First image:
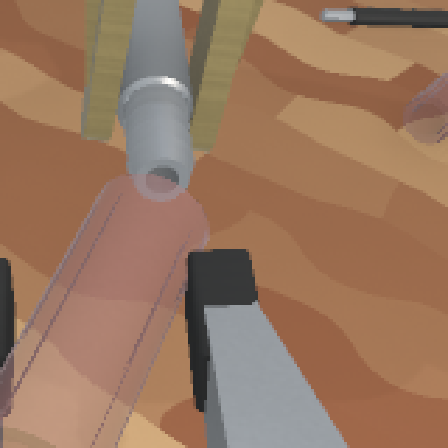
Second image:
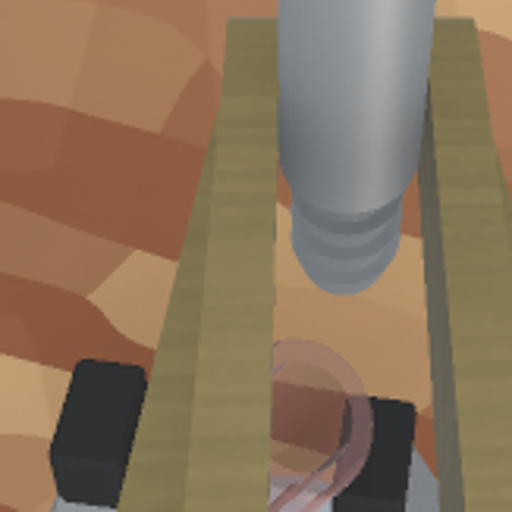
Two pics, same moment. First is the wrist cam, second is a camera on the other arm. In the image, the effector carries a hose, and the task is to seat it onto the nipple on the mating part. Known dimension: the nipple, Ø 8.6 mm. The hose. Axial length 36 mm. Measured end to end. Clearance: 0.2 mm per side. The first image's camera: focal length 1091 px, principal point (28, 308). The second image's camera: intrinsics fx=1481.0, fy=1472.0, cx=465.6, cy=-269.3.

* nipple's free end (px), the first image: (162, 180)
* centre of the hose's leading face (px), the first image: (152, 218)
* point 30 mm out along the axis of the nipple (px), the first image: (180, 359)
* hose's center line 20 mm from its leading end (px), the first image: (89, 345)
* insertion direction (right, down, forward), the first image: [0.02, -0.71, 0.71]
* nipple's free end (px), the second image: (344, 256)
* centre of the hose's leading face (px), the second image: (303, 415)
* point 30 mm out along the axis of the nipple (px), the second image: (336, 420)
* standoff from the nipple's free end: 14.9 mm
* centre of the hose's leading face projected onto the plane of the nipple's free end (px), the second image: (304, 330)
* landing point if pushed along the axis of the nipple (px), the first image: (145, 138)

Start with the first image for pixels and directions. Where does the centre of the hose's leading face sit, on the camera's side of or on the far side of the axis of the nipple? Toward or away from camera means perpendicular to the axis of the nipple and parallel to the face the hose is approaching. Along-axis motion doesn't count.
camera's side

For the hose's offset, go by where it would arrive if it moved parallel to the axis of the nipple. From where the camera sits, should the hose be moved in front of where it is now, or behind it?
behind

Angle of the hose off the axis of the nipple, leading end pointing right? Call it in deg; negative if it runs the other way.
21

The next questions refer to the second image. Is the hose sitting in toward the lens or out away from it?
in

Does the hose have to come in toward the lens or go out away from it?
out
